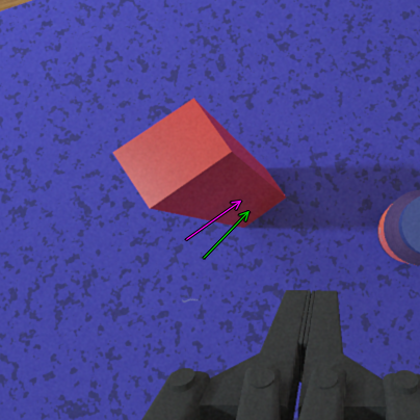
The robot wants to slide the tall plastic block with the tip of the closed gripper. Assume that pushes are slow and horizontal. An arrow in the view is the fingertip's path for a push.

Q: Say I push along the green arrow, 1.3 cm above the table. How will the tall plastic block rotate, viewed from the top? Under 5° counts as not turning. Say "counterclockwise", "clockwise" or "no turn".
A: counterclockwise
